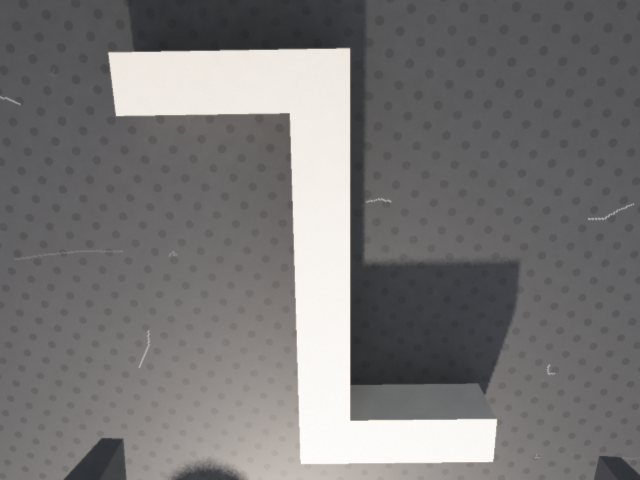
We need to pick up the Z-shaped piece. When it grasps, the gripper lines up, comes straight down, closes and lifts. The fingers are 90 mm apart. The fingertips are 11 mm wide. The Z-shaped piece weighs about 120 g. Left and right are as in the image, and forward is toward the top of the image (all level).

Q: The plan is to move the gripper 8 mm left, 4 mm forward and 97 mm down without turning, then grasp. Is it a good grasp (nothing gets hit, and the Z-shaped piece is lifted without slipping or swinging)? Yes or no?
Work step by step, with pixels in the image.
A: Open fingertips: (195, 270) and (441, 279)
Their height above the table: 20 mm
Way in: clear.
The fingers overlap it by 5 mm from their tips.
Width at the pads: 19 mm
Once gripped, the pads press on it head-on.
Weight: about 120 g
Center of mass: (322, 268), 0 mm horizontally from the middle of where it's gripped
The pads can hold that.
Answer: Yes

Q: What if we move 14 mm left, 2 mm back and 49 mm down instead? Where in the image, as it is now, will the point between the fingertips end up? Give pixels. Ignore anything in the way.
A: (299, 357)

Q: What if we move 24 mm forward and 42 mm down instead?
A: (350, 278)

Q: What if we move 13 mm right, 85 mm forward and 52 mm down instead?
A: (407, 25)

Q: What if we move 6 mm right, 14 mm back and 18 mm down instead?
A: (377, 465)
